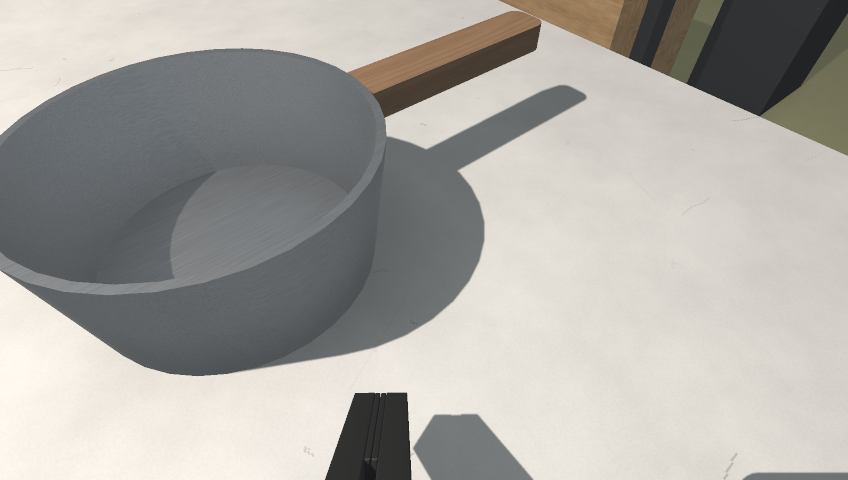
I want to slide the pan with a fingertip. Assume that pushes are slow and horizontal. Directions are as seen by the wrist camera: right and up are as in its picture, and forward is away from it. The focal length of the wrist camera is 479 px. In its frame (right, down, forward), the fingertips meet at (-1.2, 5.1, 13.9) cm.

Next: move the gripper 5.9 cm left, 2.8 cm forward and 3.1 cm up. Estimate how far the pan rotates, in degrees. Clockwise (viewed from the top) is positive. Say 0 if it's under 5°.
13

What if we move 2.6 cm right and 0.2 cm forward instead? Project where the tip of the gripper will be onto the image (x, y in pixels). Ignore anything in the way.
(470, 413)

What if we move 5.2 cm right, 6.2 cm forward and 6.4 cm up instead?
(518, 209)

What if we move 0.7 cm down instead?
(381, 441)
